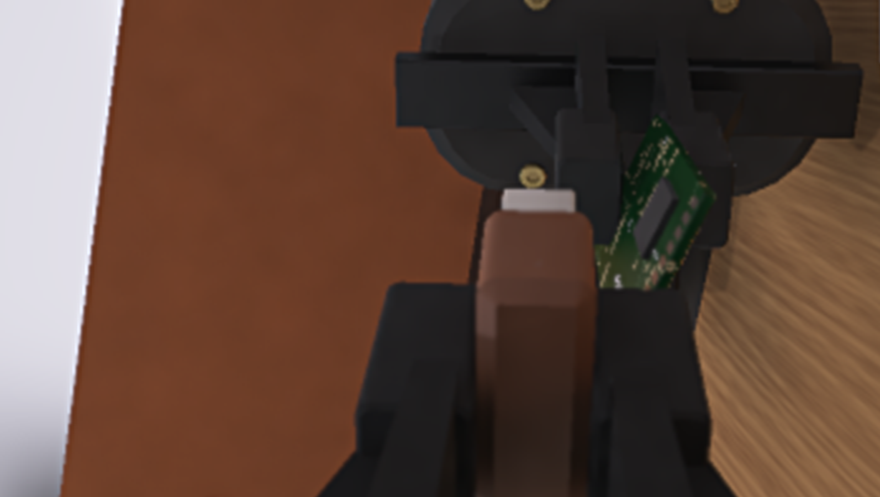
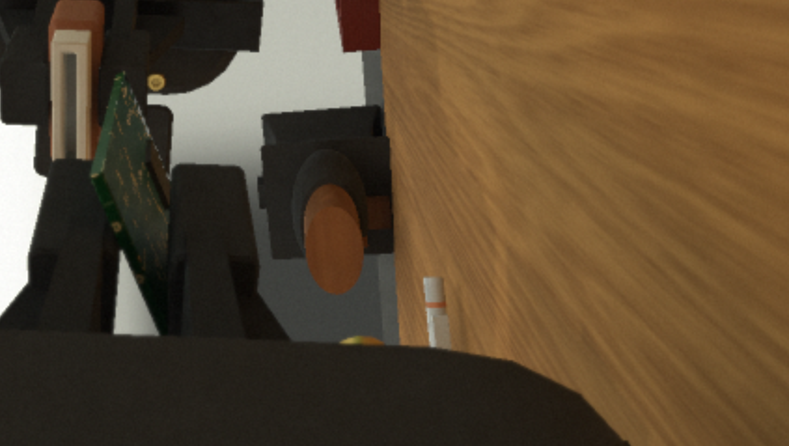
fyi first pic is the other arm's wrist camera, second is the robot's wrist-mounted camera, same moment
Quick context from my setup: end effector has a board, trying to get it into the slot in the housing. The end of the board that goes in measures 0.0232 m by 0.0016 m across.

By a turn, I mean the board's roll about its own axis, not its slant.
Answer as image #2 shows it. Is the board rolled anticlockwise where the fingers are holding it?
Yes
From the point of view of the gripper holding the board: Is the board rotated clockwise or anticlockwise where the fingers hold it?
Anticlockwise
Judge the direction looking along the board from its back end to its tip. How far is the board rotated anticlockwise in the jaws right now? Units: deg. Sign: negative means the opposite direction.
24
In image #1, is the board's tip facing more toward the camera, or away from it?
Toward
